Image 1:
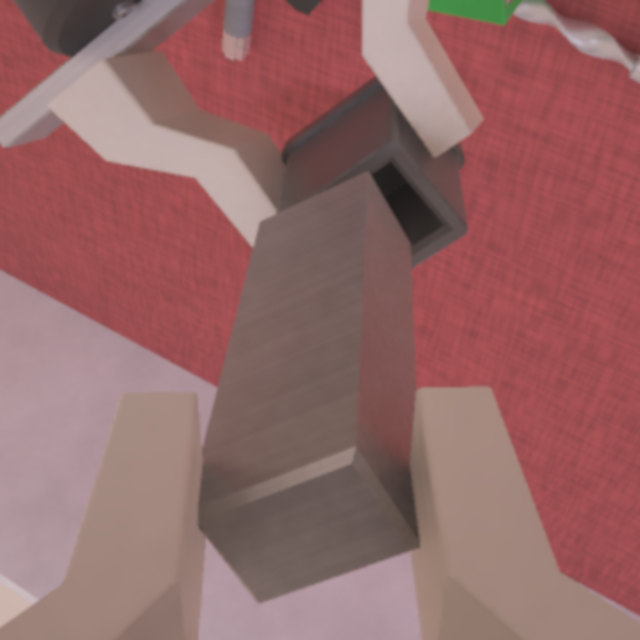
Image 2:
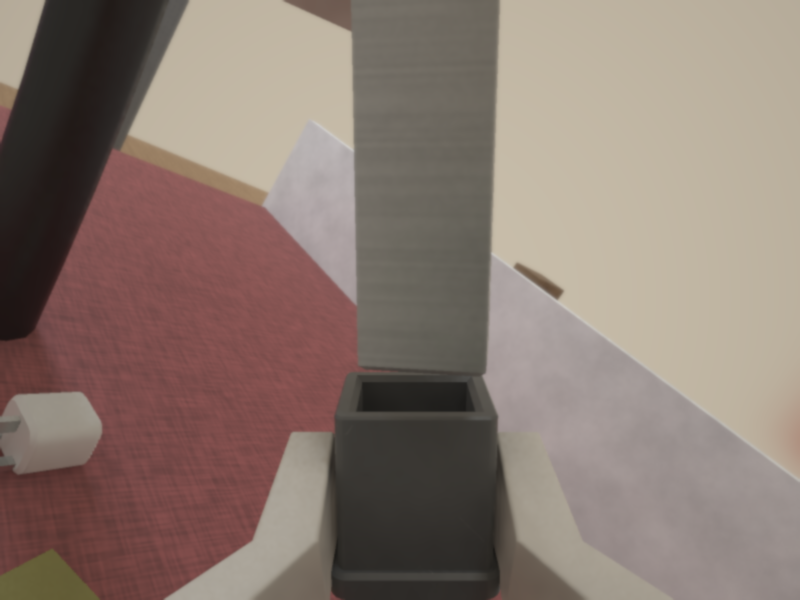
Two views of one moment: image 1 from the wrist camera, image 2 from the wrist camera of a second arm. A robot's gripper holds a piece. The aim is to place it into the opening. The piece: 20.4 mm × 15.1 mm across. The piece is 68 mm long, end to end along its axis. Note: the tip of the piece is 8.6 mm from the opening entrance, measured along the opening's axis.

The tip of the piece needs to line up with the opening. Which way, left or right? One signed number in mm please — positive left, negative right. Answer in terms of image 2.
2.1
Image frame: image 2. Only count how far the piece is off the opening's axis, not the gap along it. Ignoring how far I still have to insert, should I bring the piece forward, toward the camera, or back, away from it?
I should bring it back.
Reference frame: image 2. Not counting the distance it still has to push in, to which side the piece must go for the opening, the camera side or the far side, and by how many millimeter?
To the far side, 6.8 mm.
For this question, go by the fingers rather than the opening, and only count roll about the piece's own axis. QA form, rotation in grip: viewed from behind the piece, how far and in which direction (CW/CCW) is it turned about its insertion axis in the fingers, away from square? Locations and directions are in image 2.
29° CCW
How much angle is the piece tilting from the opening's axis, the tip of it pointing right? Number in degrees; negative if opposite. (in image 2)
0
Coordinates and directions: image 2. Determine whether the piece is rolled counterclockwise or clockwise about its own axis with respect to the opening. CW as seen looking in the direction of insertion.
clockwise
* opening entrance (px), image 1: (370, 228)
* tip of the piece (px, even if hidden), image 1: (335, 229)
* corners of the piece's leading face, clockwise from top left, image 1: (268, 221), (365, 175), (402, 238), (306, 281)
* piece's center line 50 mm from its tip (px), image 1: (315, 426)
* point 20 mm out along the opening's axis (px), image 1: (367, 288)
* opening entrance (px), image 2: (415, 391)
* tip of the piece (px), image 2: (427, 360)
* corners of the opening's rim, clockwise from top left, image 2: (362, 376), (466, 376), (476, 409), (355, 409)
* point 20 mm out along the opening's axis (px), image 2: (415, 286)
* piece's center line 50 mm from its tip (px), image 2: (429, 46)
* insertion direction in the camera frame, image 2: [0.00, 0.98, 0.21]
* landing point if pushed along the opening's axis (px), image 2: (426, 406)
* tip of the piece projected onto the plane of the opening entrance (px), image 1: (337, 206)
